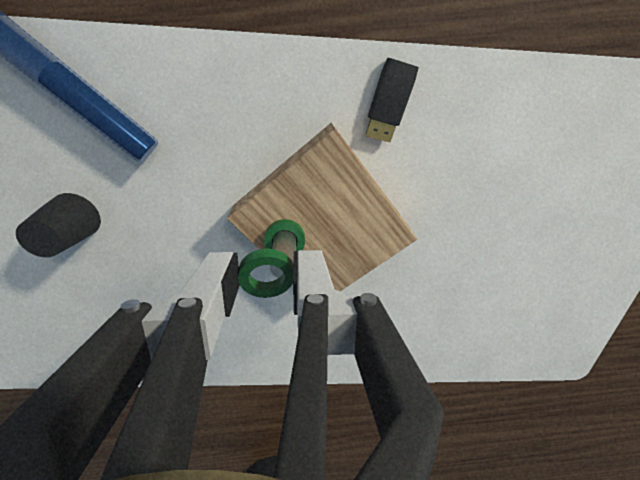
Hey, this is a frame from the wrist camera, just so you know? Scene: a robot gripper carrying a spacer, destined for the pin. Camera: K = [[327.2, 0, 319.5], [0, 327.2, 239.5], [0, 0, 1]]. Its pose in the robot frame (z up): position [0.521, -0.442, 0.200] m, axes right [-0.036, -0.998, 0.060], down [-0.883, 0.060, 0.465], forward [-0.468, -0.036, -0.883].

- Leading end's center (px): (266, 269)
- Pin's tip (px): (282, 267)
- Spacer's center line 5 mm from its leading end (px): (266, 277)
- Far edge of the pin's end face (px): (281, 278)
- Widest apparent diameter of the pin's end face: 26 px
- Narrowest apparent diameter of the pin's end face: 22 px
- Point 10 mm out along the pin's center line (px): (282, 280)
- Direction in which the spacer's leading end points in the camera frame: [-0.15, -0.60, 0.79]
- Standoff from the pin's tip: 17.2 mm
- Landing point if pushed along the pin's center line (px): (269, 248)
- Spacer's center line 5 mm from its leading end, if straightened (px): (265, 276)
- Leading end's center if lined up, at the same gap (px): (281, 289)

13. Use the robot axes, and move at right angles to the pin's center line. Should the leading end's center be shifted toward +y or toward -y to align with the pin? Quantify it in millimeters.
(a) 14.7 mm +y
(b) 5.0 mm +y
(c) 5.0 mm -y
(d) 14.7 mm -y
c

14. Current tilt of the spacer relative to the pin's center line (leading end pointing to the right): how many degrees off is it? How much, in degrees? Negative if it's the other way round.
-6

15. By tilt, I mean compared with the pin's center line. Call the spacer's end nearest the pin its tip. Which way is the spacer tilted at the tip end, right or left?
Left

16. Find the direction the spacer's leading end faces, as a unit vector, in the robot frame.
[0.17, 0.08, -0.98]

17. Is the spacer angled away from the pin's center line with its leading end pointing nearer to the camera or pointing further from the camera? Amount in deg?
Nearer, 9°

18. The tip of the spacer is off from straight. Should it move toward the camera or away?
away

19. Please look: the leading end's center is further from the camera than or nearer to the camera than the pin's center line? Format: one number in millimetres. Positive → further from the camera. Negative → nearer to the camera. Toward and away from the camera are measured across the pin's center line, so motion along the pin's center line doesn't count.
-9.4

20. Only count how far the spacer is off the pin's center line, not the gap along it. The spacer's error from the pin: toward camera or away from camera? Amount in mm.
Toward camera, 9.4 mm.

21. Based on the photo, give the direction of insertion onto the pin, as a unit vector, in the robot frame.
[0.00, 0.00, -1.00]

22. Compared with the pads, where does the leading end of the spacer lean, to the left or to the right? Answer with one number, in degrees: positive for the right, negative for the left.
-5
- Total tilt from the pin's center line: 11°
